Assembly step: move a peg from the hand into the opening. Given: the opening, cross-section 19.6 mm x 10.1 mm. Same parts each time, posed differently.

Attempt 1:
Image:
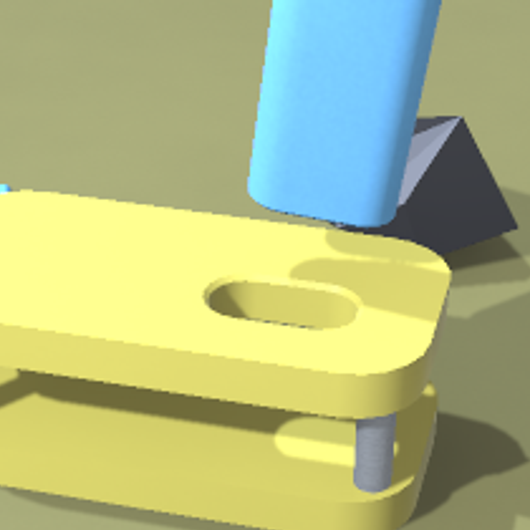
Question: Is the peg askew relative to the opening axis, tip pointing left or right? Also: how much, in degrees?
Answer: 7 degrees left
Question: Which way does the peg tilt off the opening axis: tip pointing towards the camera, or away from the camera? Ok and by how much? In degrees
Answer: 2 degrees away
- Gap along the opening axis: 9.5 mm

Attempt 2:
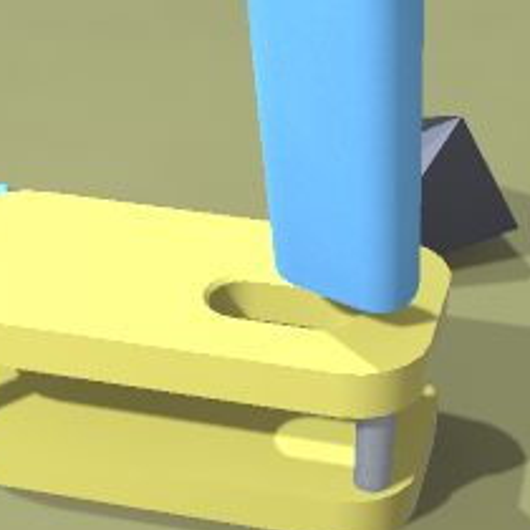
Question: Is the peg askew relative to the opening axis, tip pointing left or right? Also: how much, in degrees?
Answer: 4 degrees right
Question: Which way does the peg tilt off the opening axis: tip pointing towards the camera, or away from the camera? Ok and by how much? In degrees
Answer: 18 degrees away
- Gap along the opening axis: 4.7 mm
